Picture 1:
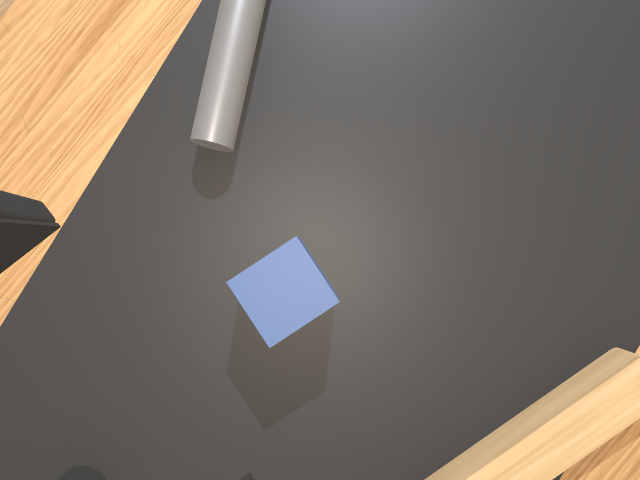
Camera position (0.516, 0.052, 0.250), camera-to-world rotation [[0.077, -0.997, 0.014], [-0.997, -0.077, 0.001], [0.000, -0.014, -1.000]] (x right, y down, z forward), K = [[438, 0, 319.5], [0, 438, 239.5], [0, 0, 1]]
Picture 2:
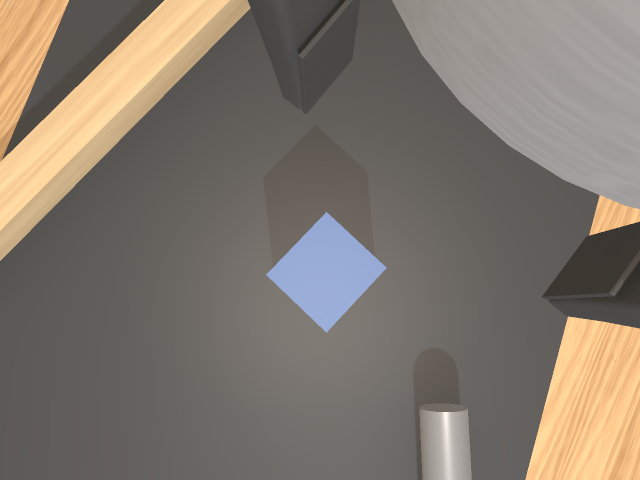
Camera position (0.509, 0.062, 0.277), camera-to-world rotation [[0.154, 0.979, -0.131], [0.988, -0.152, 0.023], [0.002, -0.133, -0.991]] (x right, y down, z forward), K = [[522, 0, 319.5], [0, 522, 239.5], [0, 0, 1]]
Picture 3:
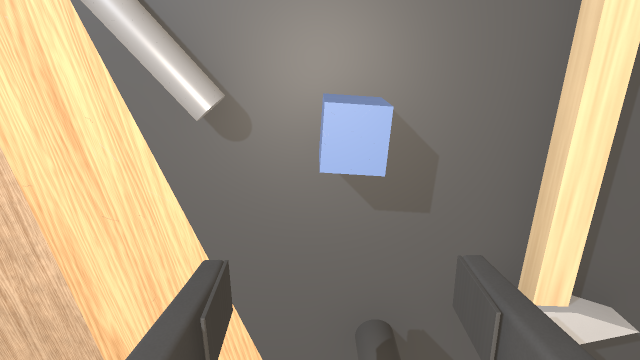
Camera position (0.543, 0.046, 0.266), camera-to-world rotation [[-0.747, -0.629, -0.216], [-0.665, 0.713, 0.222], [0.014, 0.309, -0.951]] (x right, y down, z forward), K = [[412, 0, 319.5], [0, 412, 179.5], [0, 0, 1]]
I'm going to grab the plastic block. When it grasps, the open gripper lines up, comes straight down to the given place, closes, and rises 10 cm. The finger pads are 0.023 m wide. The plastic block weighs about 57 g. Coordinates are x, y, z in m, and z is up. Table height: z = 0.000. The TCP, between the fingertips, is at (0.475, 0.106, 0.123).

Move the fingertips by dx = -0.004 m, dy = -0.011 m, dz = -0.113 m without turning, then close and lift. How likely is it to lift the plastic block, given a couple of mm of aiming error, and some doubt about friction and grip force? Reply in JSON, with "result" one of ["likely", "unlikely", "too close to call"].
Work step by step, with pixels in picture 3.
Open fingertips: (279, 182) and (414, 180)
Their height above the table: 0.010 m
Way in: clear.
Between the pads: nothing. They close 0.002 m to the side of it.
Answer: {"result": "unlikely"}
